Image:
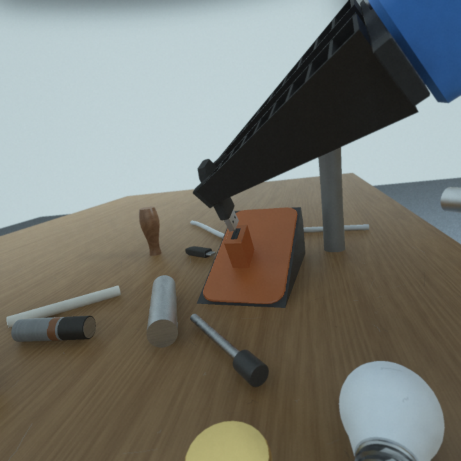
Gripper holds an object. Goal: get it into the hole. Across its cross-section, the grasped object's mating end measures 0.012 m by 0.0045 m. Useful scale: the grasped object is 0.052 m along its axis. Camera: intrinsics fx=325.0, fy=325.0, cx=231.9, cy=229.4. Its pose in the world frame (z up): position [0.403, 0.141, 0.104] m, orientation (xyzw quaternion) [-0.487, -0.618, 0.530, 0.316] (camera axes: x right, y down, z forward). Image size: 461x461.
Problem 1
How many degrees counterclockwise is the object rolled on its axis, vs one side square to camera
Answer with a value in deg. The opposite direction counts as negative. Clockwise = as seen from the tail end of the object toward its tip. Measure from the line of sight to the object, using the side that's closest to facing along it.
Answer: -30

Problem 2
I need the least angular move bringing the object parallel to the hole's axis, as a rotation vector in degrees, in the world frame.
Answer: [-8, 1, 4]

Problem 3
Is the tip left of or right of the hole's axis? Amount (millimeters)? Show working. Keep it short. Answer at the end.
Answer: Tip at (234,226), hole at (235,233)
Gap along the axis ≈ 7.3 mm
Pushed straight in, it lands at (236,233)
Its miss has a component of 0.8 px right
Scale that way ≈ 1.36 px/mm
Offset = 0.8 / 1.36 = 0.6 mm
Final answer: right, 0.6 mm

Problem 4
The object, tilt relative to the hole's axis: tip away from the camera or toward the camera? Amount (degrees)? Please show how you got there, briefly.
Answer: If it were straight, the object would be seen about 54° from end-on
It's seen about 59° from end-on
Its tail end leans 59 - 54 = 5° away from the camera, so its tip points toward the camera
Final answer: toward, 5°

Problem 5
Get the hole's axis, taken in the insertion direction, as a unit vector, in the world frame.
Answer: [-0.42, 0.00, -0.91]

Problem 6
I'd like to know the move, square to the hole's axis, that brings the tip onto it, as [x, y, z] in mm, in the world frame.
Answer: [-0.2, -0.8, 0.1]

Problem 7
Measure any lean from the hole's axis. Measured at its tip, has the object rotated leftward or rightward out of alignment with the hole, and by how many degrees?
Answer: Rightward, 7°
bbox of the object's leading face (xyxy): [229, 220, 239, 231]
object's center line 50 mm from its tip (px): (204,166)
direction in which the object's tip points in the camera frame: [0.38, 0.76, 0.52]
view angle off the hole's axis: 53°
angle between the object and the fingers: 66°
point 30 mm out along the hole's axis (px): (225,200)
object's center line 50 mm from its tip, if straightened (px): (214,164)
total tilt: 9°
